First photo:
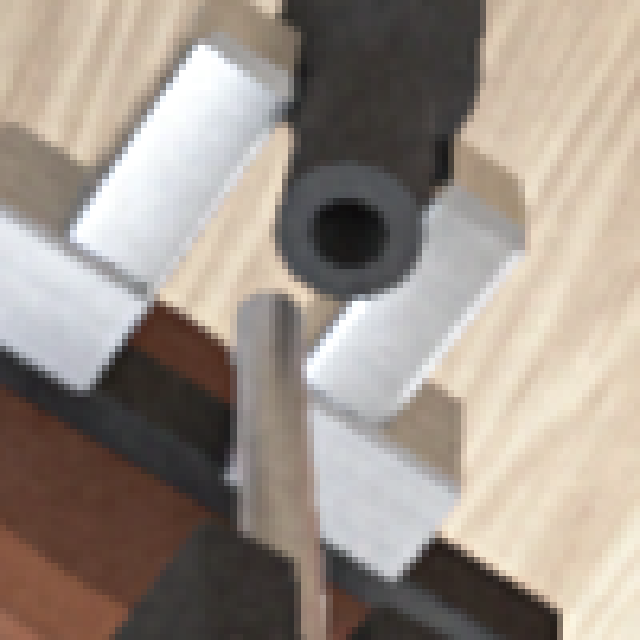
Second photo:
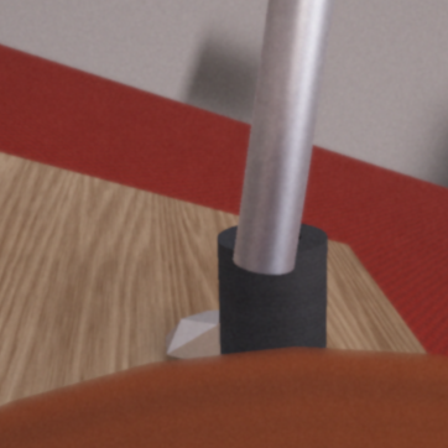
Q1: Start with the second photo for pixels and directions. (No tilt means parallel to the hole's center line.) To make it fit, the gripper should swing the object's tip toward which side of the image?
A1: Right
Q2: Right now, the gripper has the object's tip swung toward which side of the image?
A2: Left
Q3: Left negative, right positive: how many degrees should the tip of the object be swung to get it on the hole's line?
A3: 8°
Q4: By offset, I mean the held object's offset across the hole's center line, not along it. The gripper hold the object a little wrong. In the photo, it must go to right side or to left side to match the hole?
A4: Right side
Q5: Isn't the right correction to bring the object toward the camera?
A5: No
